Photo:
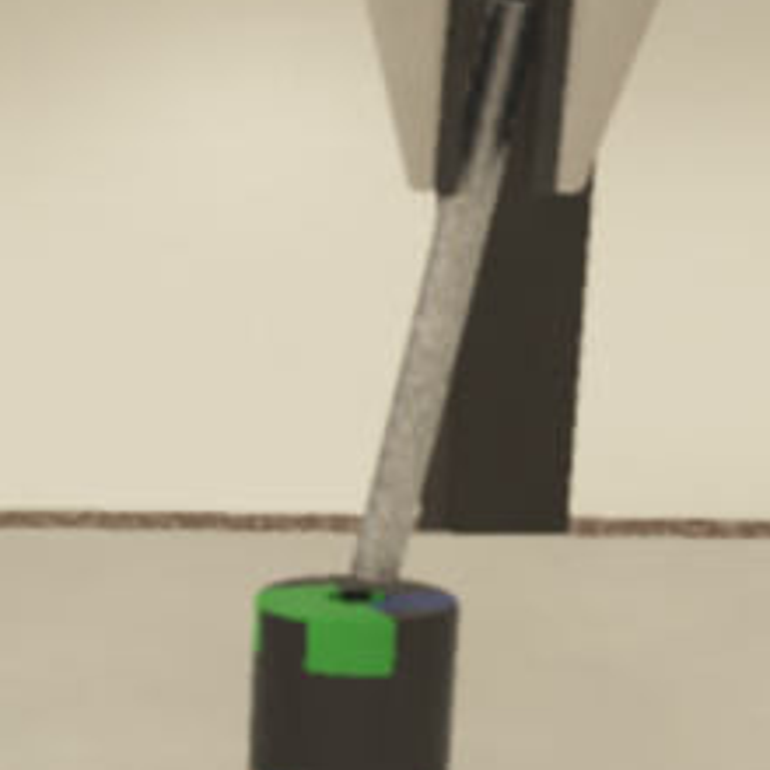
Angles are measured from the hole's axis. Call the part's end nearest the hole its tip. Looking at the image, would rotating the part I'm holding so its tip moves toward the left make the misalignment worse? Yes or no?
Yes
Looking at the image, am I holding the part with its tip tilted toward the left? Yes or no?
Yes
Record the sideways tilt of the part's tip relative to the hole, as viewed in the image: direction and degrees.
Left, 11°
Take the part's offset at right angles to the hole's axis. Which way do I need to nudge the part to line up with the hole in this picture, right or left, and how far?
Left, 1.5 mm
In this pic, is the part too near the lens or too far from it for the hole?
Too far
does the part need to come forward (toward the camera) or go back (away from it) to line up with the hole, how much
forward, 3.0 mm
